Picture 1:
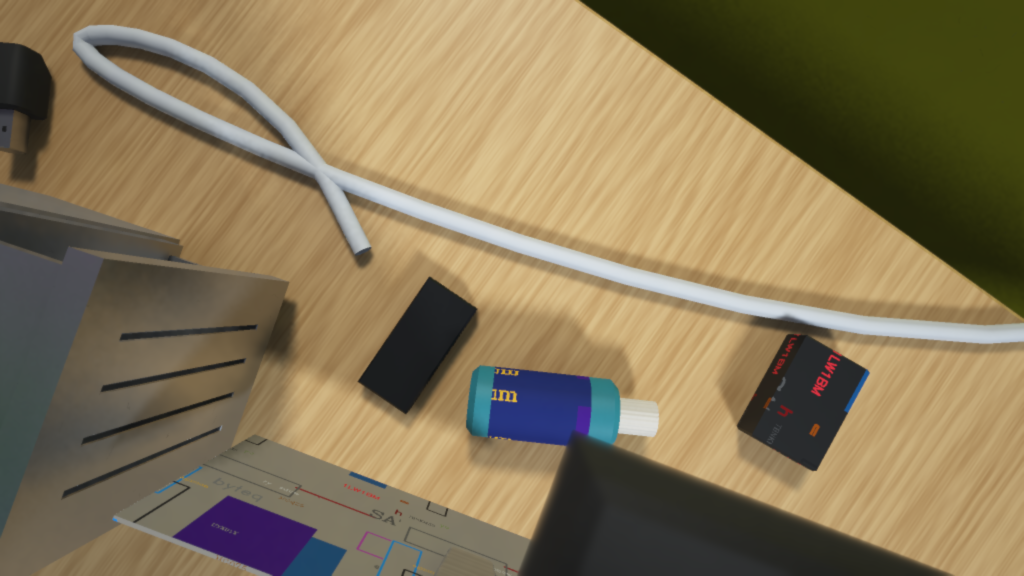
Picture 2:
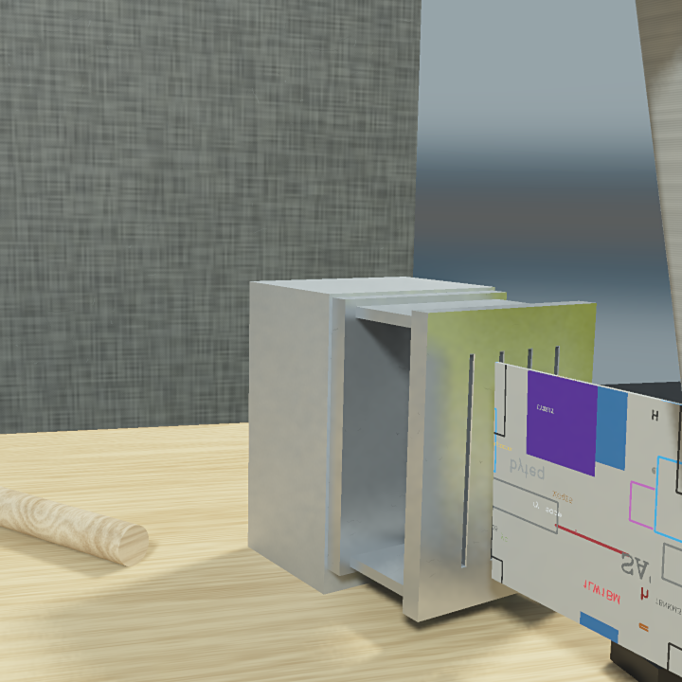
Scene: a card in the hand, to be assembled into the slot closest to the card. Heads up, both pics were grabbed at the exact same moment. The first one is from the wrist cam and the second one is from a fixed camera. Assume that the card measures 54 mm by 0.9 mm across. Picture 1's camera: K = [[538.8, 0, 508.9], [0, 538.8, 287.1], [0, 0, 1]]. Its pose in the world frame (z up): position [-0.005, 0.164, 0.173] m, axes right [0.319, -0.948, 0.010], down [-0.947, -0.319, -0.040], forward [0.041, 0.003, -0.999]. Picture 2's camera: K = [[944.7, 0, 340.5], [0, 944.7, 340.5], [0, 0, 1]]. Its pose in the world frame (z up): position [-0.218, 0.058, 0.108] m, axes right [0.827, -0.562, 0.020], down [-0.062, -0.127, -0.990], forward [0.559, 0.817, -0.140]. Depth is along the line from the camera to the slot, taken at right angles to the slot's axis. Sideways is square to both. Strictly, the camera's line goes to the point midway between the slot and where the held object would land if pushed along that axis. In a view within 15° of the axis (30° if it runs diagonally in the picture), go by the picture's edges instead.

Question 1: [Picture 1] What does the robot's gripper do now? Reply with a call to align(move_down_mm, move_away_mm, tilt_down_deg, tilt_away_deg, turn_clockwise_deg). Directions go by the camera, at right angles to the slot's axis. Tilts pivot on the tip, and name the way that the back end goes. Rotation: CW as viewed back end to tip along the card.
align(0.0, -0.1, -2, -1, 2)
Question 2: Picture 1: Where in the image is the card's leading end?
[198, 467]
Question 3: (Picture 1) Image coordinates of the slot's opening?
[159, 454]
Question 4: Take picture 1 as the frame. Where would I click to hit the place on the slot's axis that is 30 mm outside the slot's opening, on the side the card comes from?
[281, 495]
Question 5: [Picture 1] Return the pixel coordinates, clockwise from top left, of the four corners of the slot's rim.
[69, 489], [219, 427], [218, 431], [66, 496]
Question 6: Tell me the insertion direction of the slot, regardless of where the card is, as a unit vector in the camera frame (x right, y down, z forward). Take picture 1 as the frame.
[-0.95, -0.32, 0.00]
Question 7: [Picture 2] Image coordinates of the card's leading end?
[494, 471]
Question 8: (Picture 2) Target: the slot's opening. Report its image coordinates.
[467, 462]
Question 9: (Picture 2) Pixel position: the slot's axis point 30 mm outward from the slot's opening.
[558, 493]
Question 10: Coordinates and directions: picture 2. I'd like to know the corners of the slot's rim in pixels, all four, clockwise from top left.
[470, 359], [474, 358], [465, 562], [462, 563]
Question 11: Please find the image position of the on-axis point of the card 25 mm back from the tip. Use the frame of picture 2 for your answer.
[570, 500]
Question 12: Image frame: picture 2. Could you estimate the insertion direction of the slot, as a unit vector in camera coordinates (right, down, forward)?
[-0.56, -0.13, 0.82]
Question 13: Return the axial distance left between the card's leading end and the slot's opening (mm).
9.5
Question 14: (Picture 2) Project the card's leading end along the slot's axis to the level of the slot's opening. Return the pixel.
[467, 462]
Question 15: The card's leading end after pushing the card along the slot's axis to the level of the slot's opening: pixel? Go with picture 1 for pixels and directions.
[159, 454]
